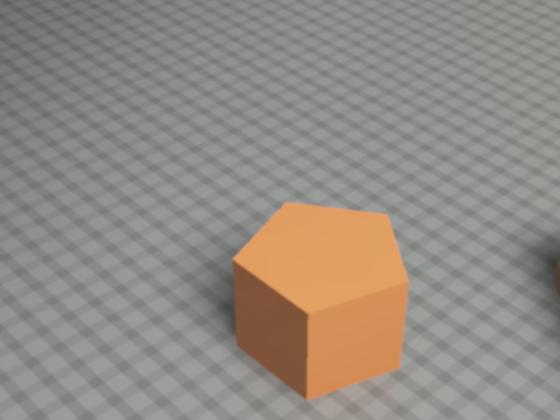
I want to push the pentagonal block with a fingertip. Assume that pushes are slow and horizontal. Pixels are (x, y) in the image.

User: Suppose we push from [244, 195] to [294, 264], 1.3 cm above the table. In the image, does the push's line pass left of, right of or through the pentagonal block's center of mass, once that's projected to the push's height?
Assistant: Through it

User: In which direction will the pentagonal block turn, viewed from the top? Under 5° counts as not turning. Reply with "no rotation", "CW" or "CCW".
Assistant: no rotation
